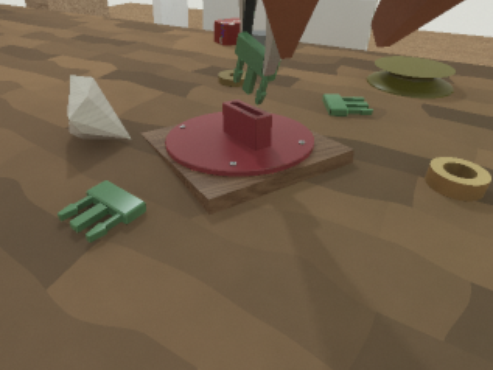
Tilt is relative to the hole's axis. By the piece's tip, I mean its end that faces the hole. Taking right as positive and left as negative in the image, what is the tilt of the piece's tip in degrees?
-12°

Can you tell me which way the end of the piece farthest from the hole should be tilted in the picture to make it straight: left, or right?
Left

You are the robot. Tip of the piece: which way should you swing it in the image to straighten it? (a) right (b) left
a

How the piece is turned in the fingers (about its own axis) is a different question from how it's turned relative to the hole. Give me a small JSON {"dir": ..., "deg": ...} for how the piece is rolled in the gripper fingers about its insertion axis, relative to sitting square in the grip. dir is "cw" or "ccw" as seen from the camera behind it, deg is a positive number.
{"dir": "ccw", "deg": 17}

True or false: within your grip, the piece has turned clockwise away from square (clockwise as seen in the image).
False

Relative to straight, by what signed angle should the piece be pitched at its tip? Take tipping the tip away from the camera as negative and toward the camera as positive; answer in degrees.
+21°
